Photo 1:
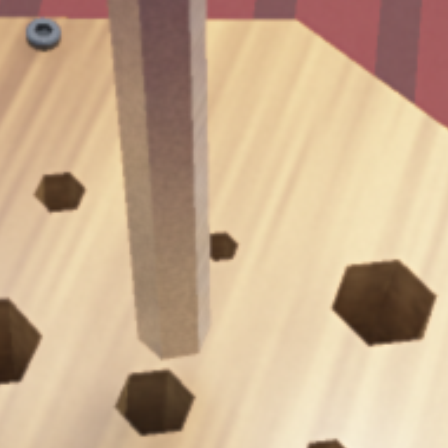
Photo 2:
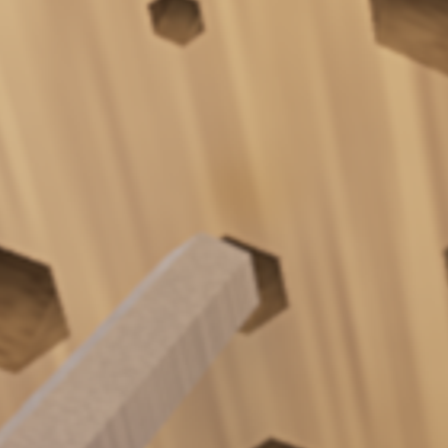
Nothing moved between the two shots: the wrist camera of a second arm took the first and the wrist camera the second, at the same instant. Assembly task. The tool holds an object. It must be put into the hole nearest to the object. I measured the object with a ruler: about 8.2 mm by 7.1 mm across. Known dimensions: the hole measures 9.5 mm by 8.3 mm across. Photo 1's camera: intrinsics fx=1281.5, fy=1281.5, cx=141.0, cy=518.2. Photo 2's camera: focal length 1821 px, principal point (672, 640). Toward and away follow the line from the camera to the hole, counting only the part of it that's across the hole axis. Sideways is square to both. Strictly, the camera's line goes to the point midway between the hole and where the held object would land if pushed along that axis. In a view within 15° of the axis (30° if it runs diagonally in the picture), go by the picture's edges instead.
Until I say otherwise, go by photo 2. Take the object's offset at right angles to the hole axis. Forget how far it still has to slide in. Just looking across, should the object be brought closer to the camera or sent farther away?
farther away
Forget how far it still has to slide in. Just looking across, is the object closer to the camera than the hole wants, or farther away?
closer
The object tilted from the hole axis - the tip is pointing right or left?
right
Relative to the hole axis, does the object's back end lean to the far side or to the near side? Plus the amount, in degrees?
1° to the near side
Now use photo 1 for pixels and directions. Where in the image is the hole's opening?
(155, 402)
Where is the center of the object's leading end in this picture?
(174, 335)
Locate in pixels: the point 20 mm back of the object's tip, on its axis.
(167, 203)
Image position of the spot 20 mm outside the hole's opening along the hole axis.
(167, 307)
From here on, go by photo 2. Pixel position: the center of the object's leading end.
(214, 277)
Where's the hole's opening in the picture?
(236, 286)
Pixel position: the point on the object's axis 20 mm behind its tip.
(129, 375)
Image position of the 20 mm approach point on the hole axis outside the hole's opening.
(203, 399)
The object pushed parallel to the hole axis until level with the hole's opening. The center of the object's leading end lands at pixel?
(227, 237)
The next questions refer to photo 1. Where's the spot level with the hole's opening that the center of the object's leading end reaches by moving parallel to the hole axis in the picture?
(169, 370)
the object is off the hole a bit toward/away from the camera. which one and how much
away, 4 mm
